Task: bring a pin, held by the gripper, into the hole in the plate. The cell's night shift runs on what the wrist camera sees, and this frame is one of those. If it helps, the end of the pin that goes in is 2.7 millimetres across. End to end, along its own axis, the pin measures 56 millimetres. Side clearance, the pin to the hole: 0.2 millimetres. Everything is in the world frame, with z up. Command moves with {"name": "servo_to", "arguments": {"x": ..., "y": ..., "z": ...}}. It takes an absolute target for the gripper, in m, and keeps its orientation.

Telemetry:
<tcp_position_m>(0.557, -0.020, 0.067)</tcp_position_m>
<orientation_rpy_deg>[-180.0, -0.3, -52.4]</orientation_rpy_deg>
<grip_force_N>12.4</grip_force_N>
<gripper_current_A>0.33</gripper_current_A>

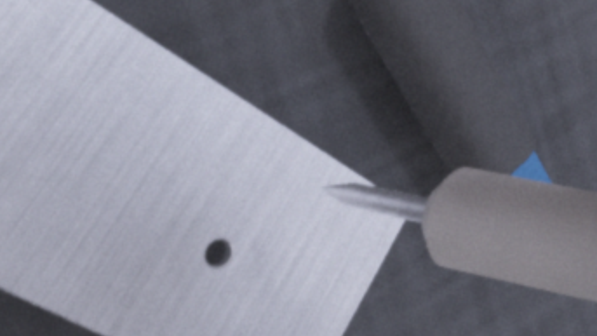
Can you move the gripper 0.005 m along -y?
{"name": "servo_to", "arguments": {"x": 0.557, "y": -0.025, "z": 0.067}}

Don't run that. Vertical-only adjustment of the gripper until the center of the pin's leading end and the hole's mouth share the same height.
{"name": "servo_to", "arguments": {"x": 0.557, "y": -0.020, "z": 0.056}}
